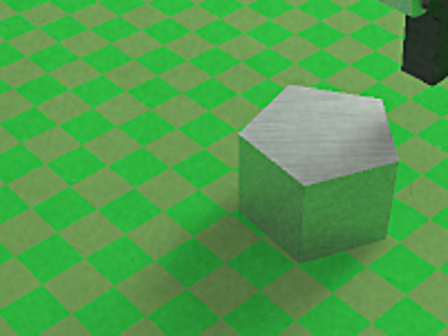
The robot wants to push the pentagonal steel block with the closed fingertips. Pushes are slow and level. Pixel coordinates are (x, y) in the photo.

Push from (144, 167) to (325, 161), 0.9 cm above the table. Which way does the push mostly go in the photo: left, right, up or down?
right

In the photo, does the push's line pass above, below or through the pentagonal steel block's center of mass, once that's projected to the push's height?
Above it

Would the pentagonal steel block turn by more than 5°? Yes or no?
Yes
